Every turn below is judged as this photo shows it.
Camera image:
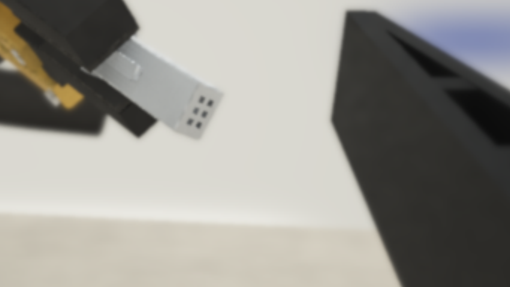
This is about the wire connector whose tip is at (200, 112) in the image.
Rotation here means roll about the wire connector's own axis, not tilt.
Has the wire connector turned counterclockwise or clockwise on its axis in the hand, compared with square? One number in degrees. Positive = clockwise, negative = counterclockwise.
-27
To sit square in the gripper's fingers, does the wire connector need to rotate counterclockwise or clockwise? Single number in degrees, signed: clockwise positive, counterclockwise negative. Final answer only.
27
